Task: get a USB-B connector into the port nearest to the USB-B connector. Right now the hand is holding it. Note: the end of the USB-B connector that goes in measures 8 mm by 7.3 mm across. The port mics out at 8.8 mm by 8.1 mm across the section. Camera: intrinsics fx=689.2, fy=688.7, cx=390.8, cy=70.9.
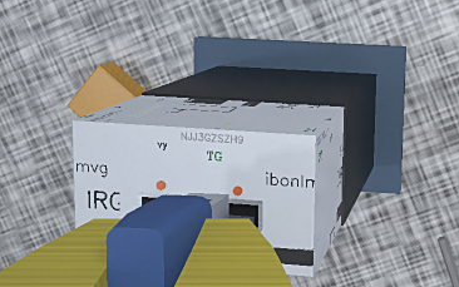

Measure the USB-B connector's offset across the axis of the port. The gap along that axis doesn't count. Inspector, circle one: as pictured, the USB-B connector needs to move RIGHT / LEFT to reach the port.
Right

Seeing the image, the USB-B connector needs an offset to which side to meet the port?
The right

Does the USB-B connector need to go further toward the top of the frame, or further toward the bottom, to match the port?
Further toward the bottom

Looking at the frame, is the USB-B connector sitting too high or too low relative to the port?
Too high

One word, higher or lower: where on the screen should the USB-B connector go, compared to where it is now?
lower

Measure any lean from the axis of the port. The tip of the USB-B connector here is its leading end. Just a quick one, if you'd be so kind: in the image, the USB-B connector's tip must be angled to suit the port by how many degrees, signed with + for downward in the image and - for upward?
-4°

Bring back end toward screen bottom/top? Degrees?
Toward screen bottom, 4°
